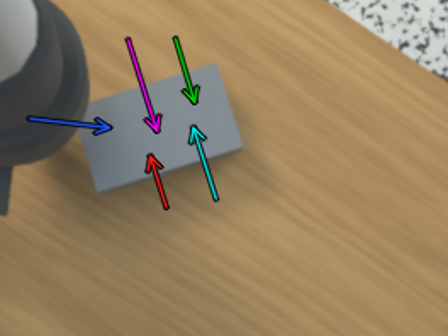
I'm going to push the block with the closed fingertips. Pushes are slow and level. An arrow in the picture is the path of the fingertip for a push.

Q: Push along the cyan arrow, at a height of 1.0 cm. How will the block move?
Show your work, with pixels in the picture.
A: The push goes from (216, 199) to (193, 127).
In the picture, it goes mostly up.
The center of mass is at (156, 131).
The push's line passes right of the center of mass.
Pushing up, right of the center of mass, turns it counterclockwise.
Answer: It slides, and turns counterclockwise by about 30° (seen from above).
